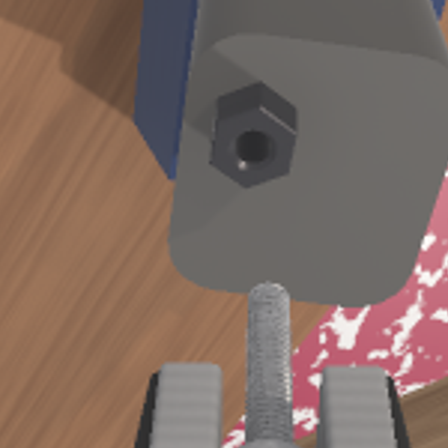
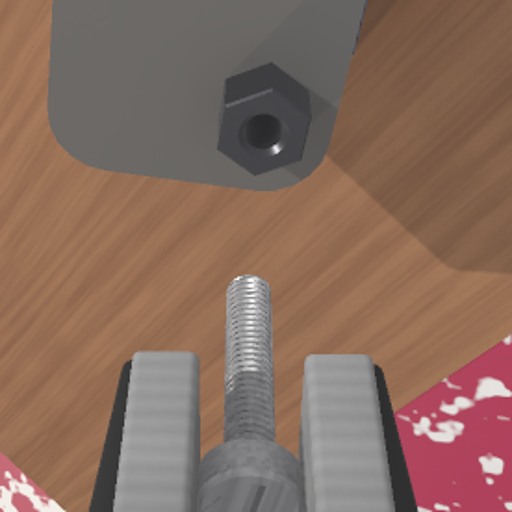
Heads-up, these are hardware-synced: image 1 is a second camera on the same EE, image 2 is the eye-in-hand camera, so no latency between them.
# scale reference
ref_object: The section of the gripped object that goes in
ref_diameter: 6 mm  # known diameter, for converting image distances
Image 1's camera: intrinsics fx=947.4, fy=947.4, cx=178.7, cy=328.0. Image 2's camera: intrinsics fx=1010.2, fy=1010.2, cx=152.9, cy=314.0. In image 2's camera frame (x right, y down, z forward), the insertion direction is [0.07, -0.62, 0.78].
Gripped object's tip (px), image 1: (268, 298)
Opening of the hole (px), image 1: (252, 149)
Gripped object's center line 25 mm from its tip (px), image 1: (269, 424)
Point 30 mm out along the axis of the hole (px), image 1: (251, 246)
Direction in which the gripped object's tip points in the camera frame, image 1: [0.07, -0.64, 0.77]
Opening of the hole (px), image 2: (263, 134)
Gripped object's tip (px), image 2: (248, 291)
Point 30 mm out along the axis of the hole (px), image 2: (266, 235)
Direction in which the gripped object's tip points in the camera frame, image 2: [0.07, -0.62, 0.78]
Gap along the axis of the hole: 43.1 mm
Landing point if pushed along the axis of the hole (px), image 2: (247, 135)
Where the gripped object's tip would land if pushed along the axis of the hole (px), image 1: (267, 148)
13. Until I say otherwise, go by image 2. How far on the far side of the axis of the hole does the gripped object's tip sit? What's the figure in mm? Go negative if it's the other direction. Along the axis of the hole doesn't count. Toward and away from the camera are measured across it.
0.1
